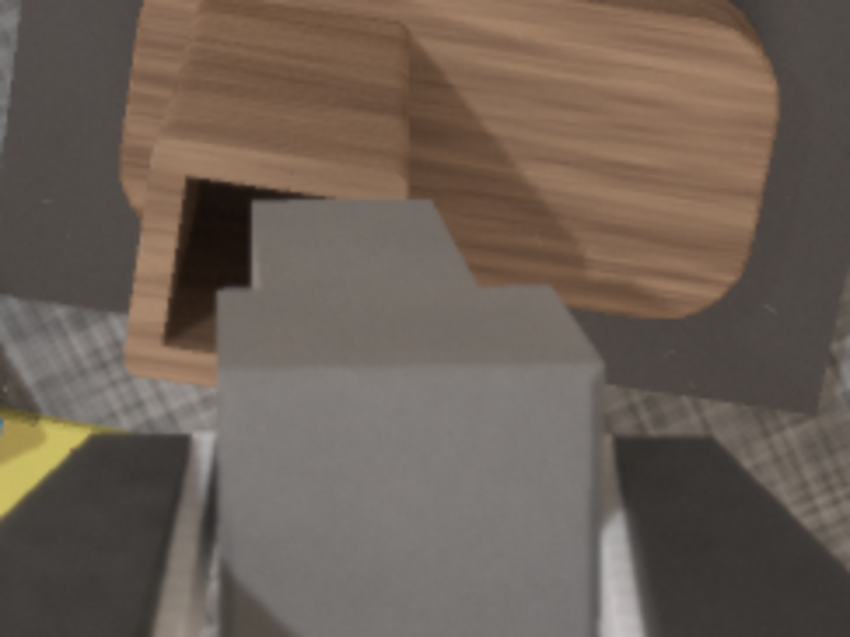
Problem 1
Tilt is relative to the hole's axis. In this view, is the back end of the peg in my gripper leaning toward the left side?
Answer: No

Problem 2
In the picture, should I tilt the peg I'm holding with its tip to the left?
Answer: No

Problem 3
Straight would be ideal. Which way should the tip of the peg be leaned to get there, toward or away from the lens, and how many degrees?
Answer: Toward the lens, 10°

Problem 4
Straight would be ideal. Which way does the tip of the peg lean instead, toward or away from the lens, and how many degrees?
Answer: Away from the lens, 10°

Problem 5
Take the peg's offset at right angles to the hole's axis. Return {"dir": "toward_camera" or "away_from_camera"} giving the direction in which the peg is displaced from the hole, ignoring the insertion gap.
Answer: {"dir": "toward_camera"}

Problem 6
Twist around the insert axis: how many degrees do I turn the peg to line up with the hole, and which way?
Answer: 9°, clockwise

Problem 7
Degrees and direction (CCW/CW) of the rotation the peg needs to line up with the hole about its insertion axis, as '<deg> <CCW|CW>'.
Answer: 9 CW

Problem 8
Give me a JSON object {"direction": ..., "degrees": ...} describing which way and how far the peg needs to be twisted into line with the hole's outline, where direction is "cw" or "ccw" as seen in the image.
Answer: {"direction": "cw", "degrees": 9}

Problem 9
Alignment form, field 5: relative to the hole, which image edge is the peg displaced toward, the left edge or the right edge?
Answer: Right edge

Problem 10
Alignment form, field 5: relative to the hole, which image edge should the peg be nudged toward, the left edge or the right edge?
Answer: Left edge
